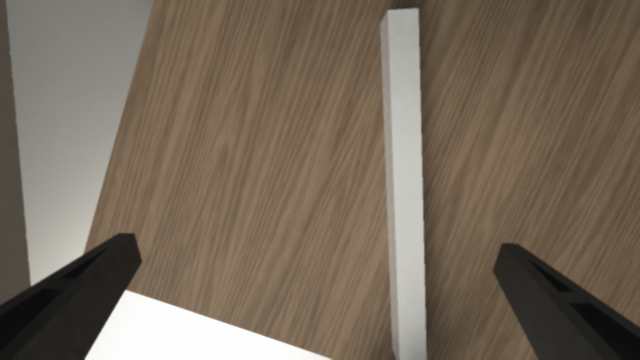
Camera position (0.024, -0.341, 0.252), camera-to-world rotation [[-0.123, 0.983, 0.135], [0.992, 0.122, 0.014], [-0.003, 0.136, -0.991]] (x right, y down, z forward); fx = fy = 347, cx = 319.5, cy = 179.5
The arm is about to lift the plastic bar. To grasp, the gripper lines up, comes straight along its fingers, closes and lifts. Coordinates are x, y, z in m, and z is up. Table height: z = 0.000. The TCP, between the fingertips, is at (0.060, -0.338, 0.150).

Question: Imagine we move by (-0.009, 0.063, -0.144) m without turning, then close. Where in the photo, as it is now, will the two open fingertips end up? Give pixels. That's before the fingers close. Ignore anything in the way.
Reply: (331, 179) and (484, 183)

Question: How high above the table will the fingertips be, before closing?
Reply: 0.007 m

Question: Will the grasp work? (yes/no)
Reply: yes
